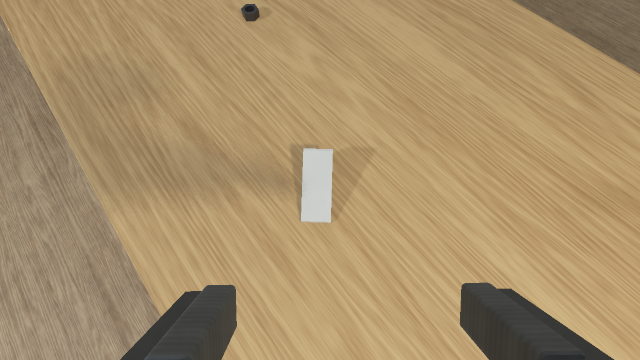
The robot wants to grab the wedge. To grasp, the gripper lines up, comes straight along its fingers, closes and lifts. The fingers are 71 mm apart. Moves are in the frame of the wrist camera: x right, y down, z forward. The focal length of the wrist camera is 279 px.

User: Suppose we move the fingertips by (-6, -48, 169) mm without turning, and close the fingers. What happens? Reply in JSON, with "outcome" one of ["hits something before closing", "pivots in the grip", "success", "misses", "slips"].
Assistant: {"outcome": "success"}

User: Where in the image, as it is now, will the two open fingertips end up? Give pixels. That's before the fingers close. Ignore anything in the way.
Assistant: (284, 171) and (361, 170)

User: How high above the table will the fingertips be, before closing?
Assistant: 10 mm

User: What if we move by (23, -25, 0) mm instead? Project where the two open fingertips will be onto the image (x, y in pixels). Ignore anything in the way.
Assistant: (307, 227) and (530, 225)

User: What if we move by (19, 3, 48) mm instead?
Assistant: (304, 267) and (448, 266)

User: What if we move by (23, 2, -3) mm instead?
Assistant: (307, 317) and (537, 315)

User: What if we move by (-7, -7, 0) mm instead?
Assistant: (216, 283) and (439, 282)
